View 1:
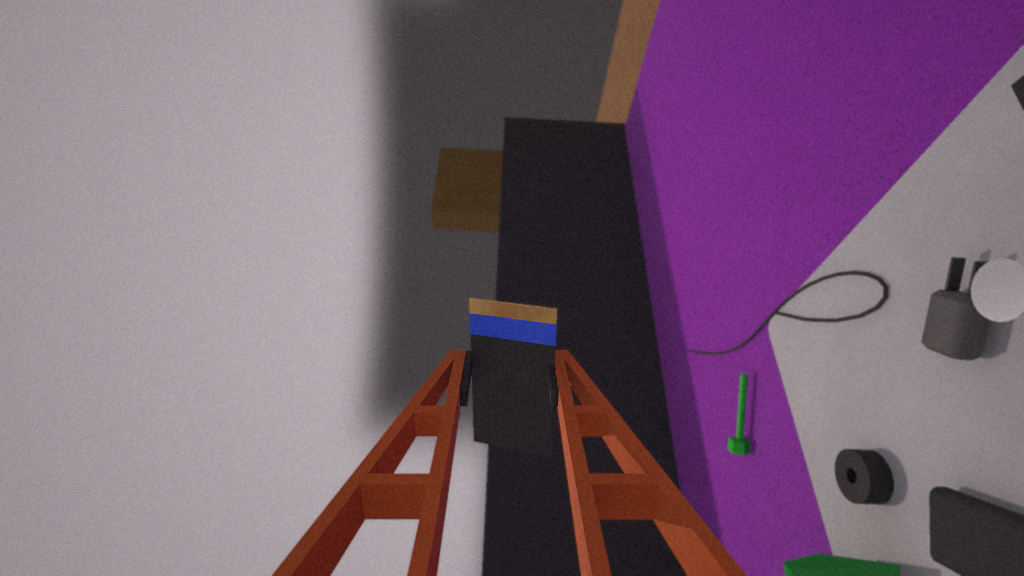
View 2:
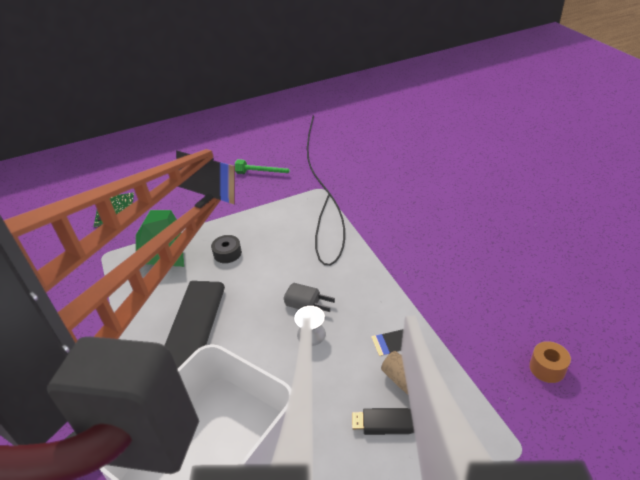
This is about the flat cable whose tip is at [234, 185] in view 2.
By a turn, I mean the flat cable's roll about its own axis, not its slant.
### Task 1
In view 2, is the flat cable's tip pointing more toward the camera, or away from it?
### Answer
toward

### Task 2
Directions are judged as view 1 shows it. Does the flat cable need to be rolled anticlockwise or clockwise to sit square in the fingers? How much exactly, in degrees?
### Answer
17° anticlockwise

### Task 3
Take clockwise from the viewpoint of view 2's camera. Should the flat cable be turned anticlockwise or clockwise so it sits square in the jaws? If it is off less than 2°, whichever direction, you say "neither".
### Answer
anticlockwise

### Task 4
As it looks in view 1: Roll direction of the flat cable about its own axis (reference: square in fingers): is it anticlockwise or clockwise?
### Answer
clockwise
